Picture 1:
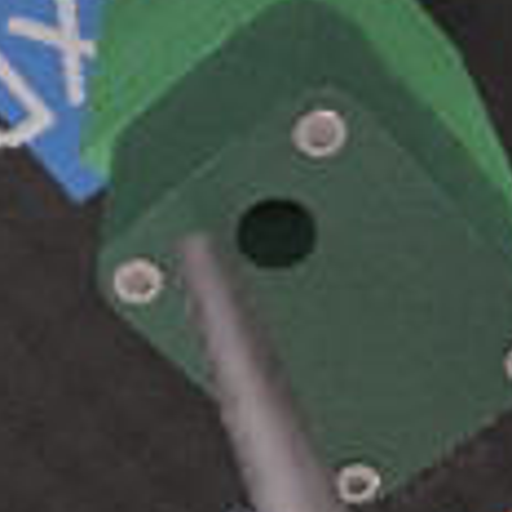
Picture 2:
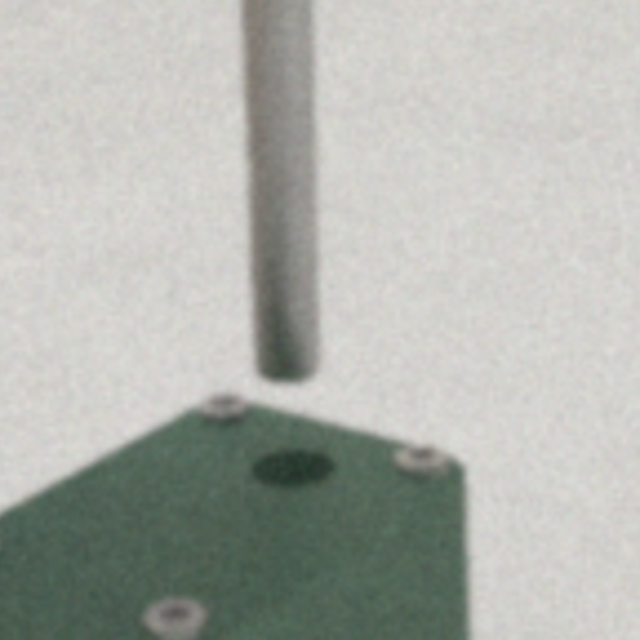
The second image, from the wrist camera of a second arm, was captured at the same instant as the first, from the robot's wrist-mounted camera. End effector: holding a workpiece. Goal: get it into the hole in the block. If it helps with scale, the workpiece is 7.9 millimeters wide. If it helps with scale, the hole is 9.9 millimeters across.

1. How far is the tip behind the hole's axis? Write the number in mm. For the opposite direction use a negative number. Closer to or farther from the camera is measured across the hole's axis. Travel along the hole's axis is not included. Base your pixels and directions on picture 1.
-1.9
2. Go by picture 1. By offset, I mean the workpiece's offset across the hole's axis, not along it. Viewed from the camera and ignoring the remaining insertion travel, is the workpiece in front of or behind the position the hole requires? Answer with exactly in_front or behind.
in_front
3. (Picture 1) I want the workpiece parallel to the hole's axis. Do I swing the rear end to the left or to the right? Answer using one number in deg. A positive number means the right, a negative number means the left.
-9
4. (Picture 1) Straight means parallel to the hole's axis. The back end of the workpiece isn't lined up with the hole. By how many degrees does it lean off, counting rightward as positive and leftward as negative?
+9°
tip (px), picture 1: (206, 261)
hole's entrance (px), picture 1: (276, 234)
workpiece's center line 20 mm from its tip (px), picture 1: (240, 352)
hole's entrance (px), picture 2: (294, 468)
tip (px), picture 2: (287, 366)
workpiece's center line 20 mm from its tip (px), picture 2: (283, 213)
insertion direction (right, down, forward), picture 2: [0.03, 0.95, 0.30]
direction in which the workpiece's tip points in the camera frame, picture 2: [-0.01, 0.90, 0.44]
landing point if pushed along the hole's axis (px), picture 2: (291, 436)
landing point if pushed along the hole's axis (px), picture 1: (205, 226)
